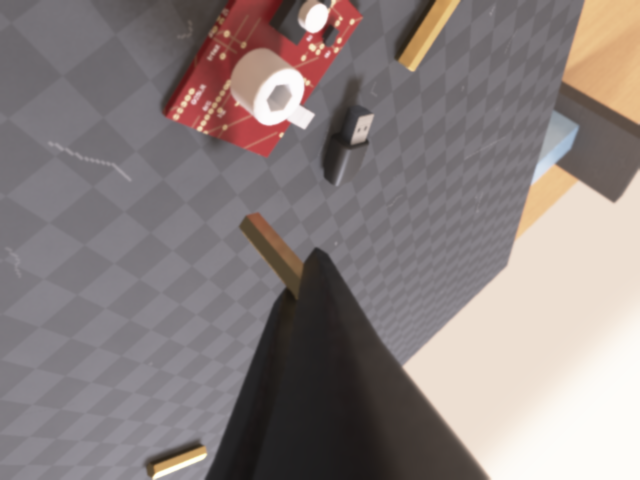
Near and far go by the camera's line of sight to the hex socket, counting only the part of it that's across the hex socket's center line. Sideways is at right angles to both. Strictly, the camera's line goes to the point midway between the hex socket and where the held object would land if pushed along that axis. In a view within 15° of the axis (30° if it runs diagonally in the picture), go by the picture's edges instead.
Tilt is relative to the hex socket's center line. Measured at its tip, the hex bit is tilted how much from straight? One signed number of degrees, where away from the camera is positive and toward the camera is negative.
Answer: +6.9°
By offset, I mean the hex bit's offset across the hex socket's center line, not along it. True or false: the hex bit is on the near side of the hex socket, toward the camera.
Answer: False
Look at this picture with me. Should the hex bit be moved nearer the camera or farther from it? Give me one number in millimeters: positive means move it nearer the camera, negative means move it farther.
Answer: +26 mm
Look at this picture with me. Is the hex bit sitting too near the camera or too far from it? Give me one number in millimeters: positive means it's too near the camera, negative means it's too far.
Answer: -26 mm
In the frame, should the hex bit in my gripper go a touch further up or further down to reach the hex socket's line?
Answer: up
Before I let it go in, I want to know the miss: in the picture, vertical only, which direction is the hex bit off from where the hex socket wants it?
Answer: Down
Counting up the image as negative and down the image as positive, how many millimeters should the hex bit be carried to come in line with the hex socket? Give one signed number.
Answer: -33 mm
